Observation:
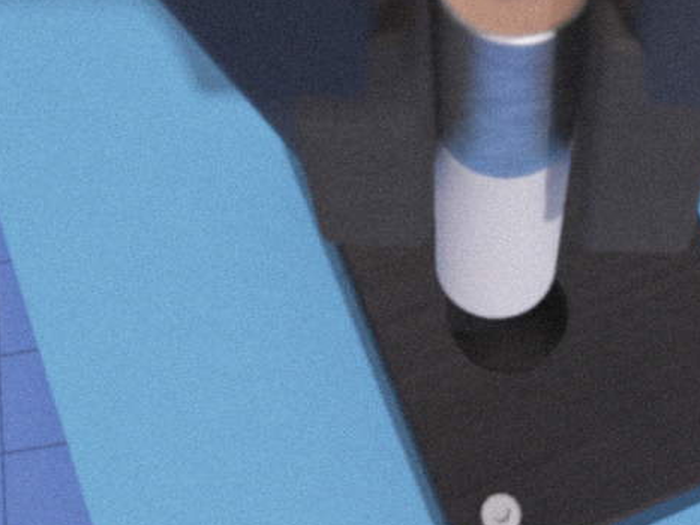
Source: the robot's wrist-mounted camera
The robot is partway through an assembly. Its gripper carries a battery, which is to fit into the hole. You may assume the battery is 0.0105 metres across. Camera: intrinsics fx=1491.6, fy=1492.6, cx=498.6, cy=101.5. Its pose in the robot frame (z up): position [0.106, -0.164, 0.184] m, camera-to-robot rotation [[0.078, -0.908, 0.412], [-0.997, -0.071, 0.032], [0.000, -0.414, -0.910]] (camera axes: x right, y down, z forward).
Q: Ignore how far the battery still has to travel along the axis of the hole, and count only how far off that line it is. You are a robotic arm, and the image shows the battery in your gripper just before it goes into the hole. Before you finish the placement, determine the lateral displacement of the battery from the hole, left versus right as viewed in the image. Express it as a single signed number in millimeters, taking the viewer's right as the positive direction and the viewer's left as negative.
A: -1.3 mm
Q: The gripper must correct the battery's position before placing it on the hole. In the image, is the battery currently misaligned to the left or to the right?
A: To the left
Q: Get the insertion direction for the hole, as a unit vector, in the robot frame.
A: [0.00, 0.00, -1.00]
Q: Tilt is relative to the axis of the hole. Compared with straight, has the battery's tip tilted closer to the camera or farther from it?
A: Closer to the camera.
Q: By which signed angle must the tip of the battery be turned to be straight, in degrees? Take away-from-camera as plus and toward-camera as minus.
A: +6.8°
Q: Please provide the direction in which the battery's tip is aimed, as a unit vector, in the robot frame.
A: [-0.12, 0.02, -0.99]
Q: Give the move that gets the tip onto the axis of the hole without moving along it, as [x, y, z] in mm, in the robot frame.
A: [6.5, -0.9, 0.0]
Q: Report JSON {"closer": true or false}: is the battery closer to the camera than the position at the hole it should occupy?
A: {"closer": true}
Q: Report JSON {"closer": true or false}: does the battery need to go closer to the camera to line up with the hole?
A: {"closer": false}
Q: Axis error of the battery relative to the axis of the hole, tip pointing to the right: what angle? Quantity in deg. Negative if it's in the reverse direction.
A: -1.6
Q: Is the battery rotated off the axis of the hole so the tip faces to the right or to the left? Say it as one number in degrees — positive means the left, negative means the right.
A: 1.6
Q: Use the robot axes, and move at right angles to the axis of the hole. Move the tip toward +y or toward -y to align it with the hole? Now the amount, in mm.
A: -y, 0.9 mm
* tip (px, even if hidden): [495, 264]
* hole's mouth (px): [508, 311]
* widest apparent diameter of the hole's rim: 119 px
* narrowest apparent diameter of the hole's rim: 115 px
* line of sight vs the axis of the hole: 16.5°
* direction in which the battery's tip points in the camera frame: [-0.03, 0.52, 0.86]
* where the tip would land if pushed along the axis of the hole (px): [496, 366]
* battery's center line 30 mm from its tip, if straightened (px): [494, 130]
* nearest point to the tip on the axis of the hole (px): [510, 197]
